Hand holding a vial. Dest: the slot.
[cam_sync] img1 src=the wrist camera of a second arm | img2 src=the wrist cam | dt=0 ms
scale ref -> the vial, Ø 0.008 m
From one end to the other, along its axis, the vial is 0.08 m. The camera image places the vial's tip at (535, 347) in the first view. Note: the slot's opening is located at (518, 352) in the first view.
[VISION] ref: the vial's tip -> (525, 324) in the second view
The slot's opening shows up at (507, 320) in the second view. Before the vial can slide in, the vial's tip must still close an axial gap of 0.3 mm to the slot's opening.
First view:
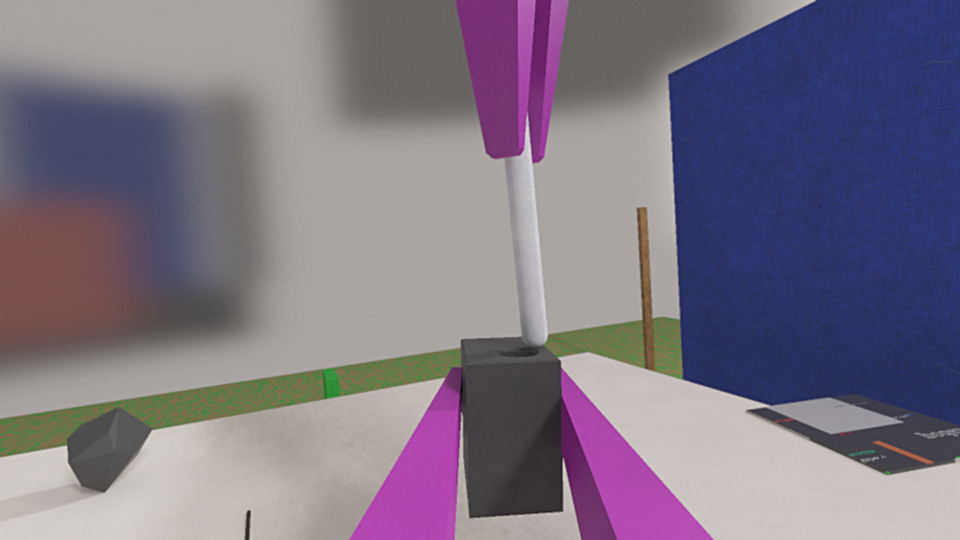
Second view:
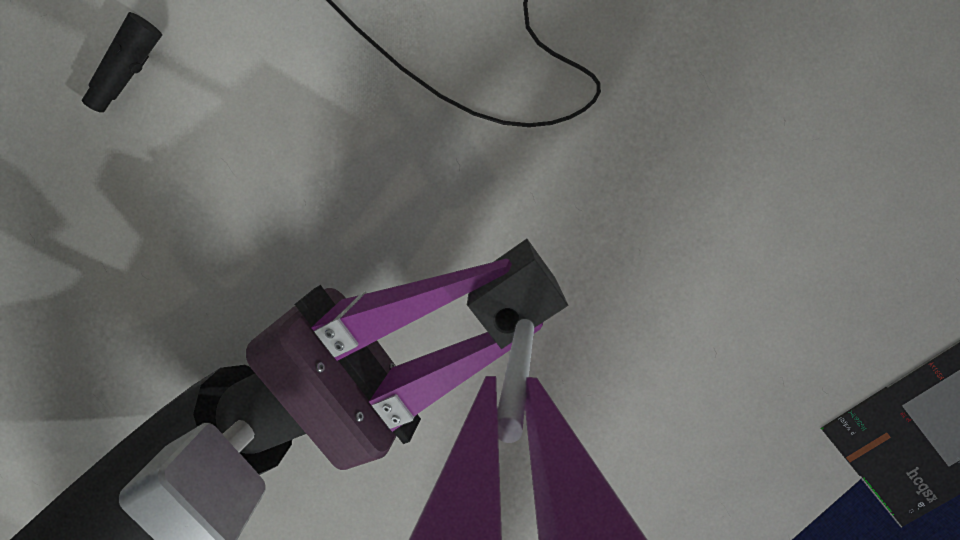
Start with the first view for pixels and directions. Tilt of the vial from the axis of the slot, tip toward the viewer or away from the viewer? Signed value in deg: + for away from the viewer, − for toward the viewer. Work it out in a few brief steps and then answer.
Tip at (535, 347)
50 mm back along its center line: (520, 185)
If it were straight, that would be at (532, 186)
The difference has a component of 2.8 px toward the viewer
At about 0.5 px/mm, that's 2.8 / 0.5 = 5.6 mm
Its rear end leans asin(5.6 / 50) = 6° that way, so its tip points away from the viewer
Answer: 6
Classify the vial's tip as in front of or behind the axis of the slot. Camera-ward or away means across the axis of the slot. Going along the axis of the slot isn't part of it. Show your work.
The first view: tip at (535, 347), slot at (518, 352)
The second view: tip at (525, 324), slot at (507, 320)
Let g be the gap along the axis, d the offset away from the first view's camera, and s the offset to the right in the first view
s ≈ 5.3 mm
In the first view it looks 1.6 mm out along the axis: 0.98 g + 0.21 d = 1.6
In the second view it looks 7.8 mm across the axis (right is positive): 0.94 d + 0.34 s = 7.8
Solving: g = 0.3 mm, d = 6.4 mm
Answer: Behind
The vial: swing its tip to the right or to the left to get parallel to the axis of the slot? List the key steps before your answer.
Tip at (535, 347)
50 mm back along its center line: (520, 185)
If it were straight, that would be at (532, 186)
The difference has a component of 12.4 px to the left
At about 3.32 px/mm, that's 12.4 / 3.32 = 3.7 mm
Its rear end leans asin(3.7 / 50) = 4° that way, so its tip points to the right
Answer: Left
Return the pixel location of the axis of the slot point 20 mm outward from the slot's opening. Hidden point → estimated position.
(517, 285)
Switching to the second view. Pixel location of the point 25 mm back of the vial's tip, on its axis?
(521, 348)
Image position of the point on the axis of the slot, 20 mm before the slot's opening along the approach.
(509, 339)
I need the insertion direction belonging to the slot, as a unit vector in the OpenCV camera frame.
[0.02, -0.27, 0.96]
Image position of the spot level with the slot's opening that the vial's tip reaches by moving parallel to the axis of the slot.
(525, 324)
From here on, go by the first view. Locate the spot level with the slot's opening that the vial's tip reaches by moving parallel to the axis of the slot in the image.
(535, 347)
